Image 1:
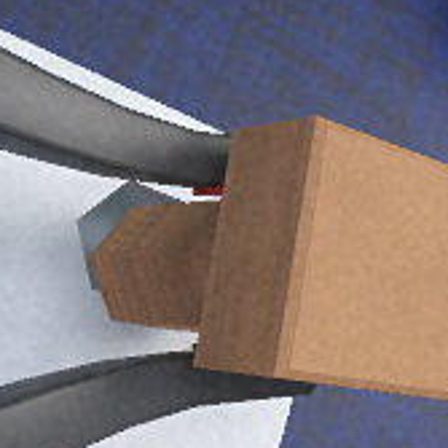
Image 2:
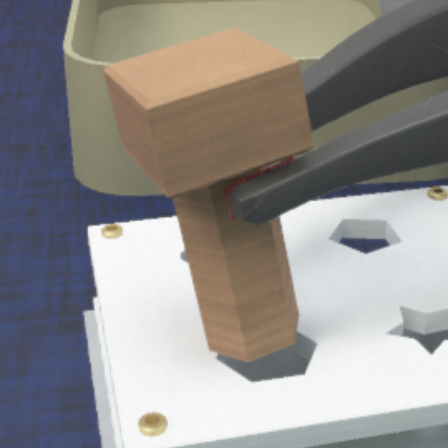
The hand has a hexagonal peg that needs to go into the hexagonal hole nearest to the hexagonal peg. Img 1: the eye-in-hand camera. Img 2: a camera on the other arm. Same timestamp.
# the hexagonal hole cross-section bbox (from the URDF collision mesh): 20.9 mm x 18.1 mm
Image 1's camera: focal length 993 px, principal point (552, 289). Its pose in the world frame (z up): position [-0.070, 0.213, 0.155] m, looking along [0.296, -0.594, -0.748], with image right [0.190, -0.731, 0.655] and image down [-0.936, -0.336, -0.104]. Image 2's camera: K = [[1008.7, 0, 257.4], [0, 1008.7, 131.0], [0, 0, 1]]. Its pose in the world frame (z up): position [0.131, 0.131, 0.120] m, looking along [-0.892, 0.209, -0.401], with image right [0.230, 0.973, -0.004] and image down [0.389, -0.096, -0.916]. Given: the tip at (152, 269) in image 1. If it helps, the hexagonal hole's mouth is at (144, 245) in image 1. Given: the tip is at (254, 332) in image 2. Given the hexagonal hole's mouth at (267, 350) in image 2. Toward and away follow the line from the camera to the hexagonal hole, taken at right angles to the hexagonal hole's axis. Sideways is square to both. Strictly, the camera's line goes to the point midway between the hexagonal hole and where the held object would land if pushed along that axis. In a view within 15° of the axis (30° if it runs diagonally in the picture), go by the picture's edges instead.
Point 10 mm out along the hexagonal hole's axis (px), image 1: (168, 236)
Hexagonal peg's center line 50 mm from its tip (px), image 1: (358, 269)
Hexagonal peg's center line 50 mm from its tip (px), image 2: (204, 102)
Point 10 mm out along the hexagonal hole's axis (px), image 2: (267, 308)
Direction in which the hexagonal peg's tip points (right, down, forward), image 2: [0.18, 0.91, 0.37]
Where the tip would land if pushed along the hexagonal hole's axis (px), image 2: (254, 341)
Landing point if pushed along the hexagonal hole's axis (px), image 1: (147, 271)

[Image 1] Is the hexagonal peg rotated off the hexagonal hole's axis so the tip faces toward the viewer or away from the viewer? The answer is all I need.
Toward

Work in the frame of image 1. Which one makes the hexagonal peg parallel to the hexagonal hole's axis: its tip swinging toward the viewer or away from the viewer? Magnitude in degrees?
Away, 5°

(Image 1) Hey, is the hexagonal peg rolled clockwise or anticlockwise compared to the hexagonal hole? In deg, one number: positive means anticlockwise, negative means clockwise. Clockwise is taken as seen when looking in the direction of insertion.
10

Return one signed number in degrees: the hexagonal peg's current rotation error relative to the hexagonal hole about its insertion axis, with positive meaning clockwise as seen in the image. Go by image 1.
-10

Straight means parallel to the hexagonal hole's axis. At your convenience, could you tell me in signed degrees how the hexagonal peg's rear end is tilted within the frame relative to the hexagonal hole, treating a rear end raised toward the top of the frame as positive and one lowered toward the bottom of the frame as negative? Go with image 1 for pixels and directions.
-9°

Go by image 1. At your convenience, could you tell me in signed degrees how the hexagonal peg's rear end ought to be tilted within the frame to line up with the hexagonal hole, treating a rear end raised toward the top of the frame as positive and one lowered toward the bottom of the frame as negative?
+9°

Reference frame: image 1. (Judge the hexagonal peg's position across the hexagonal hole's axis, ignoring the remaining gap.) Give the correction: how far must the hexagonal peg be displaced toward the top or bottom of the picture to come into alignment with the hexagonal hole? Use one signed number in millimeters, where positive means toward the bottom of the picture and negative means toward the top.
-3.9 mm

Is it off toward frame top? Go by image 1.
No
